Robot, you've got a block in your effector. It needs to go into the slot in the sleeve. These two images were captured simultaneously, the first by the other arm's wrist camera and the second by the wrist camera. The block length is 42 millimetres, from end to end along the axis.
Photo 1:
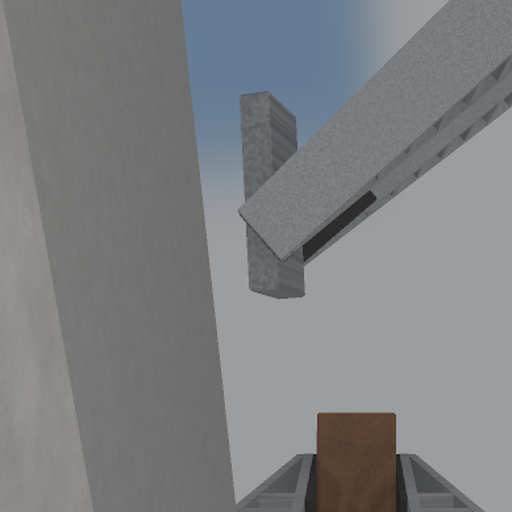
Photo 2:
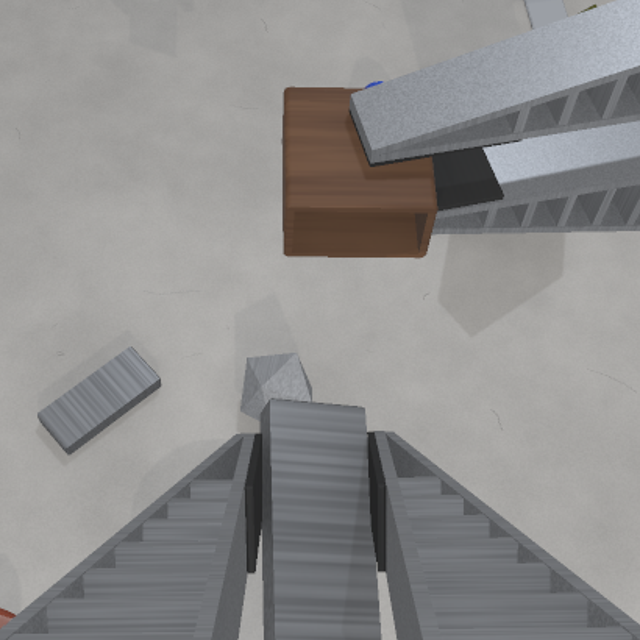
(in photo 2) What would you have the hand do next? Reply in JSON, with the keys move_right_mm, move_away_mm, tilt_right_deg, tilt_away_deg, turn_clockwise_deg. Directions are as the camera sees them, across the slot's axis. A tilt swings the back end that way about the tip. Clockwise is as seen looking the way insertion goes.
{"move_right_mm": 9.3, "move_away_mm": -16.2, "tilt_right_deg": -1, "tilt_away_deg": -3, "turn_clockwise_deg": -15}

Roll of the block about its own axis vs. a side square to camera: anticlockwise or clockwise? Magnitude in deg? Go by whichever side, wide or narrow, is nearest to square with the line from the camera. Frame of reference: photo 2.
19 degrees clockwise

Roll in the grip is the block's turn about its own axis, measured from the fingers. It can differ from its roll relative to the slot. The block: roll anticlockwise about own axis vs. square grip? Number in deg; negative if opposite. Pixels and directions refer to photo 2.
-18
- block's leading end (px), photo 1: [278, 294]
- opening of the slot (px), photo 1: [356, 412]
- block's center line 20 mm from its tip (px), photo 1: [273, 203]
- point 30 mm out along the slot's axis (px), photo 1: [356, 268]
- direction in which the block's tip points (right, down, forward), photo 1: [0.05, 1.00, -0.02]
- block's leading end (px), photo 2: [312, 408]
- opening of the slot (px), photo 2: [358, 233]
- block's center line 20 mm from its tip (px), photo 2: [317, 519]
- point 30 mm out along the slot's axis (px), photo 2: [366, 384]
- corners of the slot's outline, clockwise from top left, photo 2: [294, 211], [428, 212], [418, 254], [292, 252]
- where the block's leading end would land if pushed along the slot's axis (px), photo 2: [309, 287]
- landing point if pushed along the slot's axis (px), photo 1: [277, 412]
